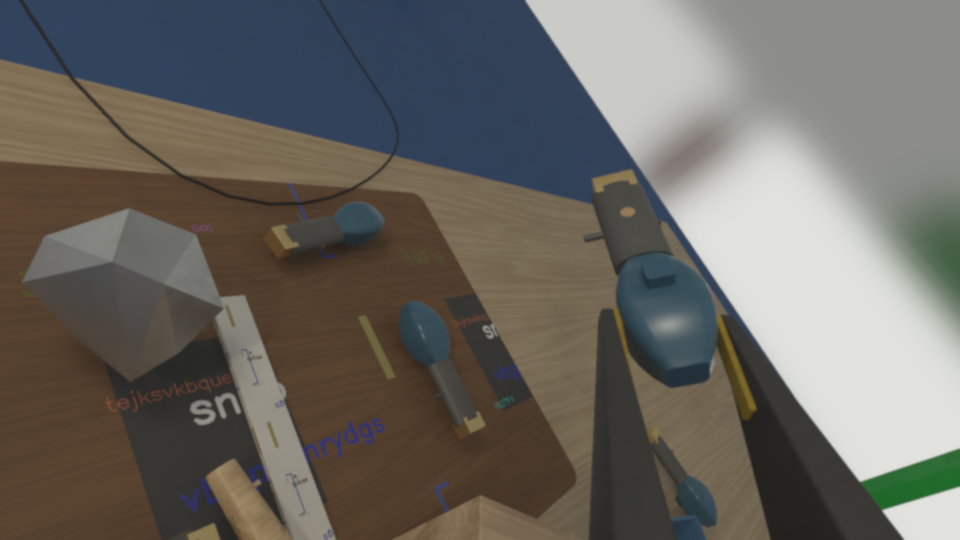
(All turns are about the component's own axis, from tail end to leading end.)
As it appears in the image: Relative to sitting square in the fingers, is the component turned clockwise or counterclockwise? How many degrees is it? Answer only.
Counterclockwise, 16 degrees
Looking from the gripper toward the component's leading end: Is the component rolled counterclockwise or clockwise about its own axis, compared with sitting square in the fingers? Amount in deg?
Counterclockwise, 16 degrees
